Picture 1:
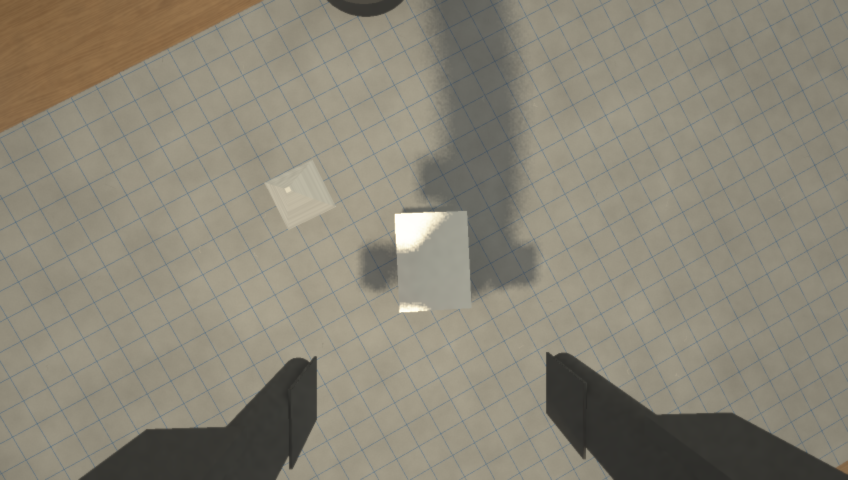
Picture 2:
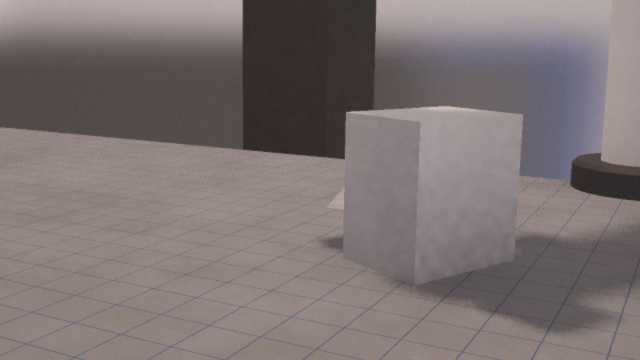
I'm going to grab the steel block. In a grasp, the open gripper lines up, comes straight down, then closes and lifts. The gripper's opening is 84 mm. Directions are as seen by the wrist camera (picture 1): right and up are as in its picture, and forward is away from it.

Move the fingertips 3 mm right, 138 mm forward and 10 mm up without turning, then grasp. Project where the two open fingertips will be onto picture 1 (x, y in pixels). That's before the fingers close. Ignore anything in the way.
(376, 297) and (488, 296)

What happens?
It swings in the fingers, since they grip too far from its center of mass.

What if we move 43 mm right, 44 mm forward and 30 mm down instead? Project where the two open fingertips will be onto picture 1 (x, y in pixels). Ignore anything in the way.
(433, 411) and (602, 407)

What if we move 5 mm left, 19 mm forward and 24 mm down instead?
(318, 425) and (519, 420)

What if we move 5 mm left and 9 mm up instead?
(303, 362) and (532, 358)

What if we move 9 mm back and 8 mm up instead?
(308, 374) and (554, 369)

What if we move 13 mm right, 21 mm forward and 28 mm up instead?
(364, 299) and (560, 297)

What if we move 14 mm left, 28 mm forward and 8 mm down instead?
(303, 378) and (492, 374)

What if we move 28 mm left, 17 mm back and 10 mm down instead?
(212, 442) and (478, 434)

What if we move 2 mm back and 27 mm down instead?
(315, 466) and (547, 458)
